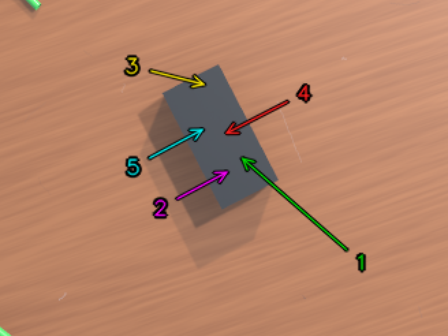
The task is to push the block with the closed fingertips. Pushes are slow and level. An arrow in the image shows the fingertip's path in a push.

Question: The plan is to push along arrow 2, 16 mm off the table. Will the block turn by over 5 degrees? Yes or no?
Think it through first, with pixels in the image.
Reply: The push goes from (177, 198) to (226, 172).
In the image, it goes mostly right.
The center of mass is at (220, 136).
The push's line passes below the center of mass.
Pushing right, below the center of mass, turns it counterclockwise.
Answer: Yes
